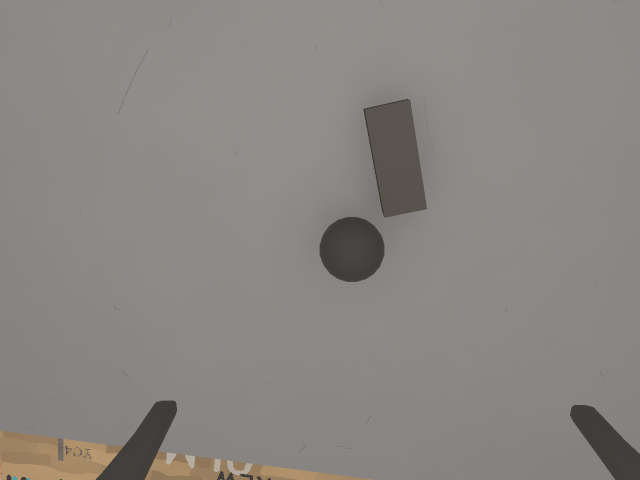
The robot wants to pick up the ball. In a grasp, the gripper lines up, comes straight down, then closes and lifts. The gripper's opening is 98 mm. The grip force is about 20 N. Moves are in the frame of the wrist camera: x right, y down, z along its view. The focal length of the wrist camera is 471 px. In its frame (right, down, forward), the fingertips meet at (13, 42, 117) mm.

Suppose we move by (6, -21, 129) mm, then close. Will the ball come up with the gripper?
No

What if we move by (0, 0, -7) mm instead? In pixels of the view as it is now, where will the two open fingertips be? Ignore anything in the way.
(167, 417) and (587, 422)

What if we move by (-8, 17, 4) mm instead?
(151, 468) and (531, 474)

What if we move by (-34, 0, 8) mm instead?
(56, 396) and (424, 400)

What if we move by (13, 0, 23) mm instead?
(243, 379) and (573, 383)
